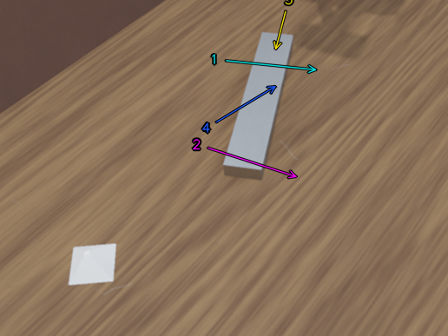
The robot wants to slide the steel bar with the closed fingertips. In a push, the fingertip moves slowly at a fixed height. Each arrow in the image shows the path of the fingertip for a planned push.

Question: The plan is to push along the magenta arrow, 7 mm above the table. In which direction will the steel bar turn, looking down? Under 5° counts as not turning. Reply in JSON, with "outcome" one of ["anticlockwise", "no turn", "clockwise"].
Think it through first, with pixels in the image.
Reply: The push goes from (208, 147) to (296, 176).
In the image, it goes mostly right.
The center of mass is at (261, 98).
The push's line passes below the center of mass.
Pushing right, below the center of mass, turns it counterclockwise.
Answer: {"outcome": "anticlockwise"}
